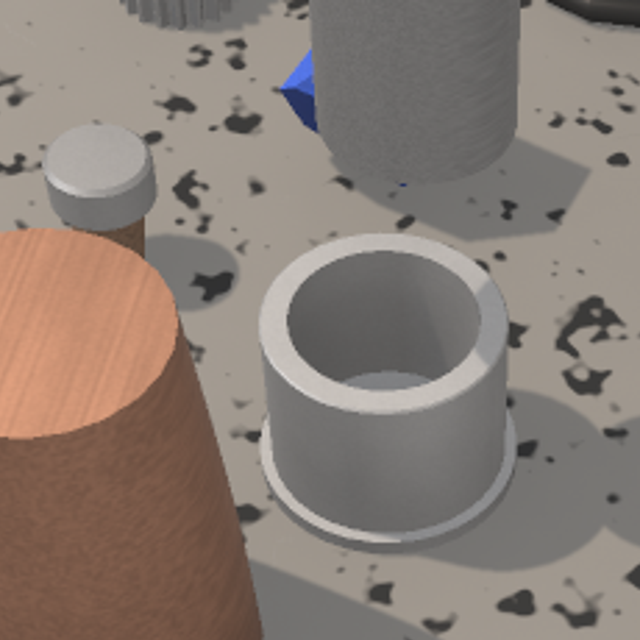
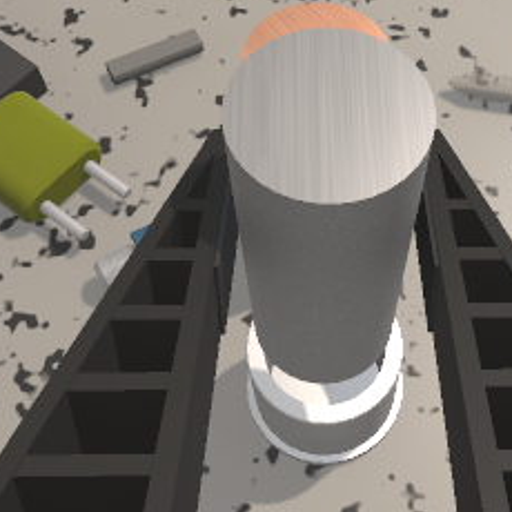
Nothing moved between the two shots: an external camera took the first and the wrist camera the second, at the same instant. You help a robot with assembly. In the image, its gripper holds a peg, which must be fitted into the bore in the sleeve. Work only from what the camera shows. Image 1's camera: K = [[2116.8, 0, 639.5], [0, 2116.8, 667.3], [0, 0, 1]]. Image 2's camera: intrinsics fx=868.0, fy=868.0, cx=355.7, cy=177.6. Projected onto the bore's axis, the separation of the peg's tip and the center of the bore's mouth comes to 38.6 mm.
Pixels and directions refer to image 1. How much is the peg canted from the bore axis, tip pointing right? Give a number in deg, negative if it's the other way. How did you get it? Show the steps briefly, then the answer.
Tip at (417, 117)
10 mm back along its center line: (416, 63)
If it were straight, that would be at (416, 64)
The difference has a component of 0.1 px right
At about 6.77 px/mm, that's 0.1 / 6.77 = 0.0 mm
Its upper end leans asin(0.0 / 10) = 0° that way
Final answer: 0

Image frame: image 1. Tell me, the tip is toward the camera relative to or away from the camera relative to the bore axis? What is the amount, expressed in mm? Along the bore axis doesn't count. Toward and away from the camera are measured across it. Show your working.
Image 1: tip at (417, 117), bore at (384, 319)
Image 2: tip at (323, 315), bore at (324, 345)
Let g be the gap along the axis, d the offset away from image 1's camera, and s the offset to the right in image 1
s ≈ 6.1 mm
In image 1 it looks 30.2 mm out along the axis: 0.7 g + 0.72 d - 0.01 s = 30.2
In image 2 it looks 6.3 mm out along the axis: 0.35 g - 0.59 d - 0.72 s = 6.3
Solving: g = 38.4 mm, d = 4.7 mm
Final answer: 4.7 mm away

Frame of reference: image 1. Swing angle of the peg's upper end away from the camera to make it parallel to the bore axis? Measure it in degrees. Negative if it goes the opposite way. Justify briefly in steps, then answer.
If it were straight, the peg would be seen about 49° from end-on
It's seen about 50° from end-on
Its upper end leans 50 - 49 = 1° away from the camera, so its tip points toward the camera
Final answer: -1

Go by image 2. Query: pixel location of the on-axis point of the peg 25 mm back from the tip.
(325, 267)

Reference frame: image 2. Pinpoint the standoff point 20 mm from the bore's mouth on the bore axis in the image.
(324, 315)

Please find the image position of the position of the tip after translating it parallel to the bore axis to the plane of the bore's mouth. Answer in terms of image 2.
(324, 373)

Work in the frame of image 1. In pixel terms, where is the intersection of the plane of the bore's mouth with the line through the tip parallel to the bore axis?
(420, 297)

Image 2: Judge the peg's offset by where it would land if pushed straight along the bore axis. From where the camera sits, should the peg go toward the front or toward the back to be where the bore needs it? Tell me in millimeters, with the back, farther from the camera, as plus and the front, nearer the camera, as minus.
+7.8 mm

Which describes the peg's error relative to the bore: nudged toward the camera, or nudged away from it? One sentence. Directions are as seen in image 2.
It's nudged toward the camera.
